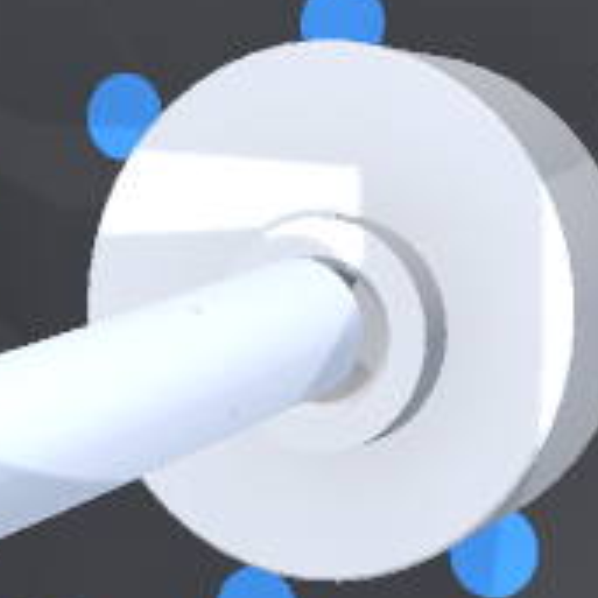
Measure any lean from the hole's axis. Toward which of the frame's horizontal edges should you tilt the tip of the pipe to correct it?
Toward the bottom edge
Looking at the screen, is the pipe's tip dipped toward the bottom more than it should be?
No
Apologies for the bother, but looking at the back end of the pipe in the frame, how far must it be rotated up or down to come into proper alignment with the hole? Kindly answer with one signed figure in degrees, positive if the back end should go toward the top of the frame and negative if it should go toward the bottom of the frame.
+6°
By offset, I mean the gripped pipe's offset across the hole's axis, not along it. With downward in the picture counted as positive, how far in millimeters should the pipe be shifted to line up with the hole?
+1 mm
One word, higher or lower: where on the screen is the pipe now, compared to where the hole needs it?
higher
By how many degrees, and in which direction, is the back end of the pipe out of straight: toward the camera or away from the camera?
8°, away from the camera
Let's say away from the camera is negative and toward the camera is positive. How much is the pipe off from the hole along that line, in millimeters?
+5 mm
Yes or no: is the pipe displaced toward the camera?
Yes
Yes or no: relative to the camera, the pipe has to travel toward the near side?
No
